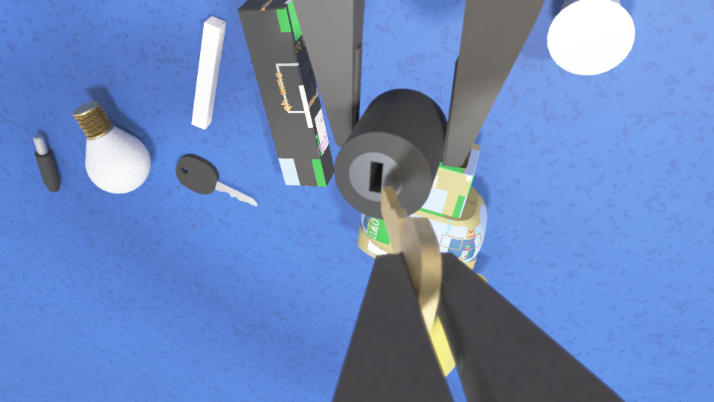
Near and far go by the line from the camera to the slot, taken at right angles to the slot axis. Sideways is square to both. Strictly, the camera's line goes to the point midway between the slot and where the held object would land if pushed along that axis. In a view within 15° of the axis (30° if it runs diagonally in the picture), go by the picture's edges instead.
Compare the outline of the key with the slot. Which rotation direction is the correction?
Counterclockwise
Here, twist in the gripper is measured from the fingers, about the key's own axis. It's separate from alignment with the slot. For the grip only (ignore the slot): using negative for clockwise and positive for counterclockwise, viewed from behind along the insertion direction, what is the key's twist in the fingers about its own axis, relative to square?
-6°
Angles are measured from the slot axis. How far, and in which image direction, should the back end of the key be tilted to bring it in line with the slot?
18° to the left
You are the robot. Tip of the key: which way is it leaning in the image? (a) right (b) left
b
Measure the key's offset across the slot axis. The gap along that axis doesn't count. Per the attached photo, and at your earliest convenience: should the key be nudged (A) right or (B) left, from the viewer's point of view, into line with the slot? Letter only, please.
B
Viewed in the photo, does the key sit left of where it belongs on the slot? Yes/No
No
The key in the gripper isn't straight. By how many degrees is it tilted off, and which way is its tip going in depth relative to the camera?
12°, tip away from the camera
